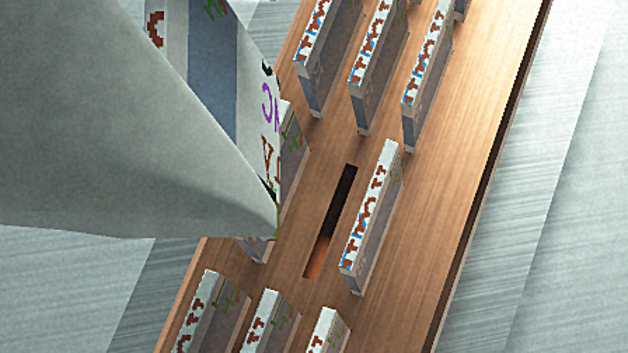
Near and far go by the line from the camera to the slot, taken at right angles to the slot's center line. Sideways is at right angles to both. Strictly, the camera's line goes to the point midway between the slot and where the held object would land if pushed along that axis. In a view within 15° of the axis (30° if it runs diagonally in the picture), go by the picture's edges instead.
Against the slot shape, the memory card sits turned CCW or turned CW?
CCW
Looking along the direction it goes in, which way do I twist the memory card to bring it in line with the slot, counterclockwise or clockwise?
Twist it 19° clockwise.
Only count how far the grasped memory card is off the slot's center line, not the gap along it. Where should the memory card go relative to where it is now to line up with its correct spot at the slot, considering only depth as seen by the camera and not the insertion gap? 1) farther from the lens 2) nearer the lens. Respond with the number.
1
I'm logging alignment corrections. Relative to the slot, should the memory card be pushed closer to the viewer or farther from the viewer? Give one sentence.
It should be pushed farther from the viewer.
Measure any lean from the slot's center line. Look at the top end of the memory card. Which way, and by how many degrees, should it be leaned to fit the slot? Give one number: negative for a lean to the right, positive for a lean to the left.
-6°
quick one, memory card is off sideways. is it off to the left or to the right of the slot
to the left
